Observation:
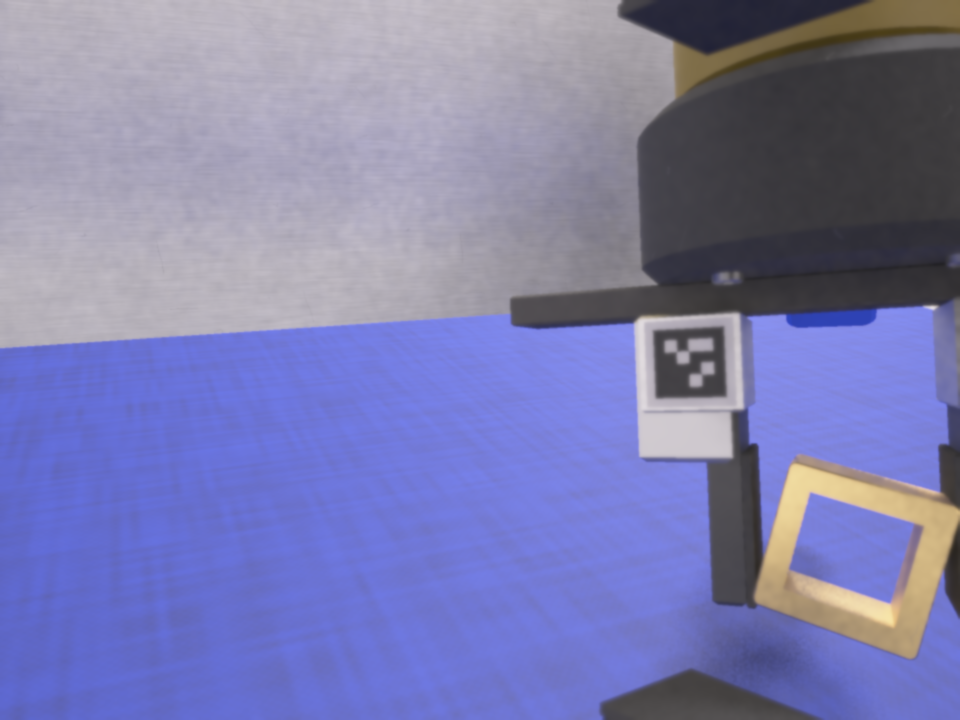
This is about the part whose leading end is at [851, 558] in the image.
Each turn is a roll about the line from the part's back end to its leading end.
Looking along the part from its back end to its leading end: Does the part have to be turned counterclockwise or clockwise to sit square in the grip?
Clockwise

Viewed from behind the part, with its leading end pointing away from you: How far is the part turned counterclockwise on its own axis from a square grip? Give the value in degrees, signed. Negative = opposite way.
16

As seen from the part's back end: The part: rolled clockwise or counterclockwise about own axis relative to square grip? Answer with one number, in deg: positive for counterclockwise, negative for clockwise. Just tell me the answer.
16
